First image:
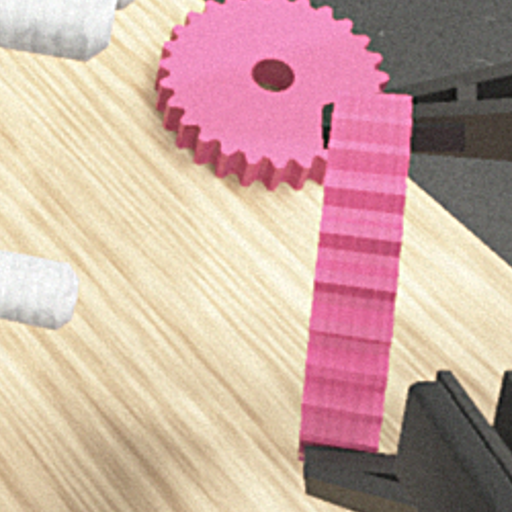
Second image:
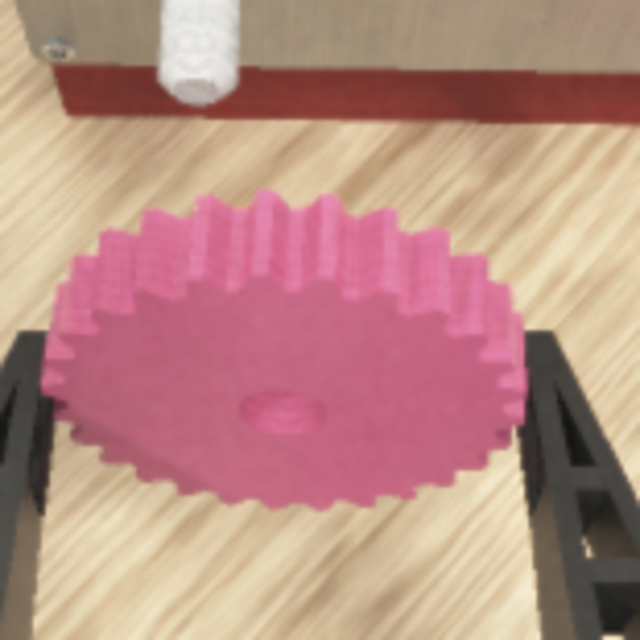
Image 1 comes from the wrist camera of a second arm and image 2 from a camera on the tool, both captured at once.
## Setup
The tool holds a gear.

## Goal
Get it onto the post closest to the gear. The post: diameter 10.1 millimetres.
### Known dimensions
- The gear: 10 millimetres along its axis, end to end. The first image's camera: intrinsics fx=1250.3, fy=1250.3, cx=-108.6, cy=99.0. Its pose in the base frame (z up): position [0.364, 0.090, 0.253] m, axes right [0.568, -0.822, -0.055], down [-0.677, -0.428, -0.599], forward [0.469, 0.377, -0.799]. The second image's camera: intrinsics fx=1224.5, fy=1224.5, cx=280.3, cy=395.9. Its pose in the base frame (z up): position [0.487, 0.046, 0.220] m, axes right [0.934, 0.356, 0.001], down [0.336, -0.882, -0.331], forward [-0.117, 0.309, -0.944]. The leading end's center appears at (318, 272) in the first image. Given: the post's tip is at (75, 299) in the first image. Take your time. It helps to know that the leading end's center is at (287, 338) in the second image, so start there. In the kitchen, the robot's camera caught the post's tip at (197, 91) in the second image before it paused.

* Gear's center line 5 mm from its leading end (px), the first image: (354, 277)
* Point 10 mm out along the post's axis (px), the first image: (143, 313)
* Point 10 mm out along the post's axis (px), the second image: (194, 161)
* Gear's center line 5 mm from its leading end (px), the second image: (284, 375)
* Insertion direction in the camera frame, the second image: [0.02, -0.94, 0.33]
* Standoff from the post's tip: 33.9 mm
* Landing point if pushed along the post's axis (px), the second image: (291, 88)
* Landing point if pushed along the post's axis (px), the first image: (89, 228)
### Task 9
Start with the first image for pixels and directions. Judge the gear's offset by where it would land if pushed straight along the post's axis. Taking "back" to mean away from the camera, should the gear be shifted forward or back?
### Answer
forward
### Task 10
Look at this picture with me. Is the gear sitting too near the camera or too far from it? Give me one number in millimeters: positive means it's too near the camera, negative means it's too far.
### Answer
-5.0 mm
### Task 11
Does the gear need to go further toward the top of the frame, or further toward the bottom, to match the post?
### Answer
Further toward the bottom
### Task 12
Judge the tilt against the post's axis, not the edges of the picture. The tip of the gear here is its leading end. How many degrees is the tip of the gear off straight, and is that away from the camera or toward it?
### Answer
10°, away from the camera
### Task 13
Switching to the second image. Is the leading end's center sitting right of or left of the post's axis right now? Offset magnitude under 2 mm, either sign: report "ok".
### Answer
Right
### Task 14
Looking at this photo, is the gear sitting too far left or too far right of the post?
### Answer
It's sitting too far right.
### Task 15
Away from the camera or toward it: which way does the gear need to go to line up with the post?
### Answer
away
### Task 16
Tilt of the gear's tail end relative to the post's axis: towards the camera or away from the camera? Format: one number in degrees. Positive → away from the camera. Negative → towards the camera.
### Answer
-10
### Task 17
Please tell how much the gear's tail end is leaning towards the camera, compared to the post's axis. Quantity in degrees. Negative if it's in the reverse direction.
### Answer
10
